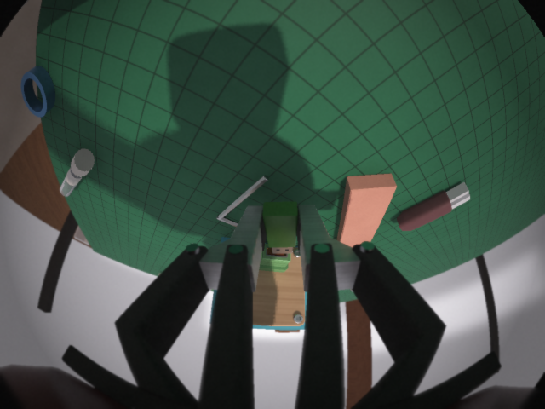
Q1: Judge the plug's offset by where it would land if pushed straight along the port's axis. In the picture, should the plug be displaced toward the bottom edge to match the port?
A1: No
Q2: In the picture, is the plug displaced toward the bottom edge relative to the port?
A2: Yes
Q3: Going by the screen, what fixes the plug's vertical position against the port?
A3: Bring it higher
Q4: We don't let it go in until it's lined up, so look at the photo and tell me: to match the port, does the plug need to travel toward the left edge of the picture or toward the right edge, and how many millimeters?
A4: Toward the left edge, 1.9 mm
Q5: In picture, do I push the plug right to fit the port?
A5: No
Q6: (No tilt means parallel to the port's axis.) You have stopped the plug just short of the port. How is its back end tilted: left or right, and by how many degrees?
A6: Left, 16°
